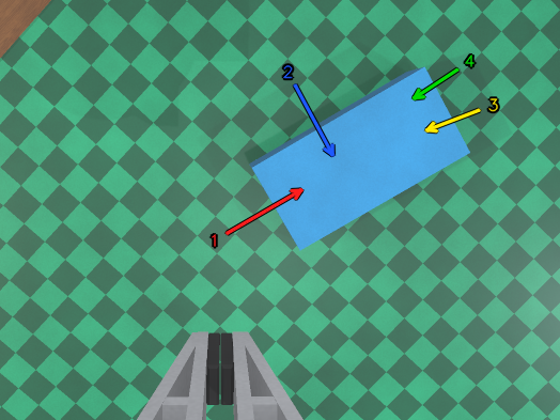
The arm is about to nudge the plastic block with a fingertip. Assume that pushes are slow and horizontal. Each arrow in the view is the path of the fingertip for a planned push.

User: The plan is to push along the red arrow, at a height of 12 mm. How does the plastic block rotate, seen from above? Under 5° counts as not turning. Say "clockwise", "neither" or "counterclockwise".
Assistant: neither
